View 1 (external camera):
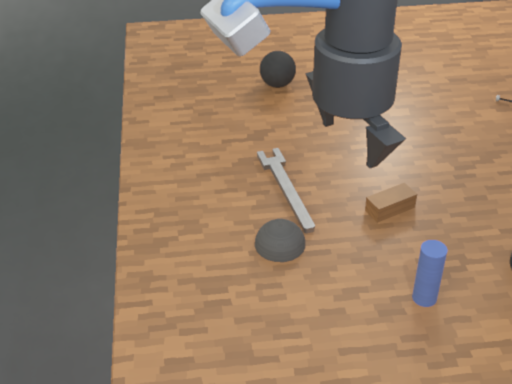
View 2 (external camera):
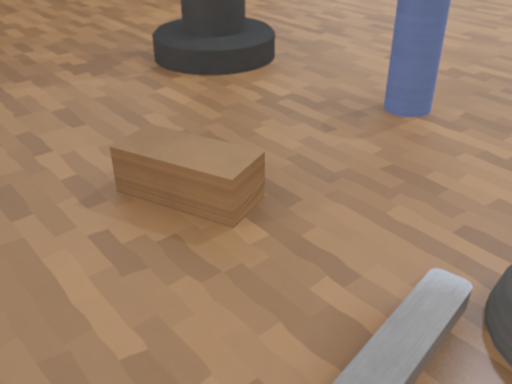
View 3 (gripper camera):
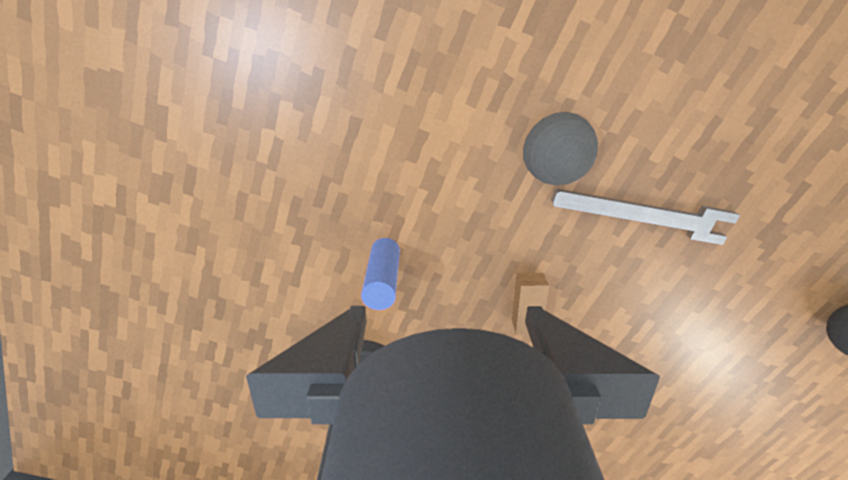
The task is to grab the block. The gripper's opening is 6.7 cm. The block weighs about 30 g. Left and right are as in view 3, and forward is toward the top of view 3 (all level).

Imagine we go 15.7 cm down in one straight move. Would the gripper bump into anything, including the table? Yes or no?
No
